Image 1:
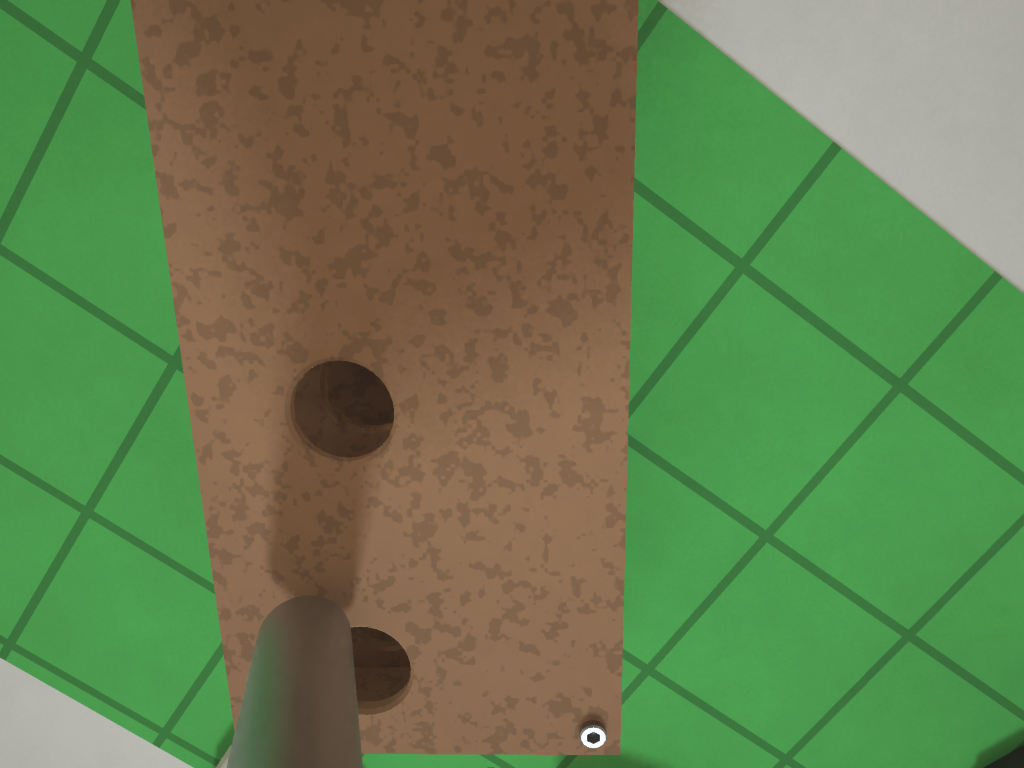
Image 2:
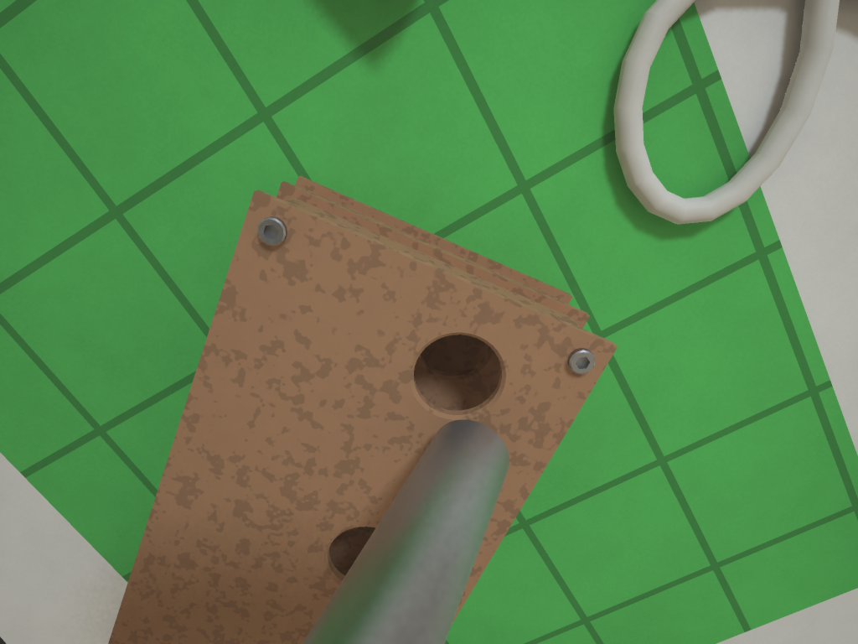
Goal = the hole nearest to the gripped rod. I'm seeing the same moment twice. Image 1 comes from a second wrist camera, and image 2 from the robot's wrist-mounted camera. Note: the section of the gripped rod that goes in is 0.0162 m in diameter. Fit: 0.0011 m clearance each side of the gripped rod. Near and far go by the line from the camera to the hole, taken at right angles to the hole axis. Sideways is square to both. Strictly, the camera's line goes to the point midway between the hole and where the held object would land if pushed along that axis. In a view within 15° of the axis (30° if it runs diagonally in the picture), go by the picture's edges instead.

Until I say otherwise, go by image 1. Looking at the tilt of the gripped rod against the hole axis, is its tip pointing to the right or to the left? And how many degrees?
left, 12°
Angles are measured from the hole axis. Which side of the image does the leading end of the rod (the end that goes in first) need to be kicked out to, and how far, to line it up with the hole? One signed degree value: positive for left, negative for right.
-12°
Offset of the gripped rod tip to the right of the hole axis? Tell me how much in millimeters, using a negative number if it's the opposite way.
-12.2
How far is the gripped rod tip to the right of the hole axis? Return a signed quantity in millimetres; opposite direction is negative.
-12.2
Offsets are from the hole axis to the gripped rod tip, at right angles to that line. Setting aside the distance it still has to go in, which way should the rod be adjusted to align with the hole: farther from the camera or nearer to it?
Farther
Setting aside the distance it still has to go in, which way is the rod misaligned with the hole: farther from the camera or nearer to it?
Nearer
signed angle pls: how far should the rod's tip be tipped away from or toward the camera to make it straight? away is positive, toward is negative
-16°
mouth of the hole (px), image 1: (362, 671)
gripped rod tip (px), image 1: (304, 639)
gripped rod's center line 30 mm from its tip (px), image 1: (297, 740)
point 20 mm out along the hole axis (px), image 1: (331, 753)
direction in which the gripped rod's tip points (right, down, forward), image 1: [-0.28, -0.06, 0.96]
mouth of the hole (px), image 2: (457, 377)
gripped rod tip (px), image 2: (470, 454)
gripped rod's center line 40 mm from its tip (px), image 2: (390, 615)
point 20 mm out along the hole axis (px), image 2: (464, 427)
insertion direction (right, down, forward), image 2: [0.00, -0.33, 0.94]
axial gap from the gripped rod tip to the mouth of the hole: 7.0 mm
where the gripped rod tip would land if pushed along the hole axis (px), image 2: (467, 436)
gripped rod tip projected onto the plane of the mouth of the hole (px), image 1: (317, 616)
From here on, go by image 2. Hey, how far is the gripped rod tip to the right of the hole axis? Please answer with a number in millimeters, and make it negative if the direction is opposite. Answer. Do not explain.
0.4
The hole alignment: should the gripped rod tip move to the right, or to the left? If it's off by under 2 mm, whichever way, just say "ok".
ok
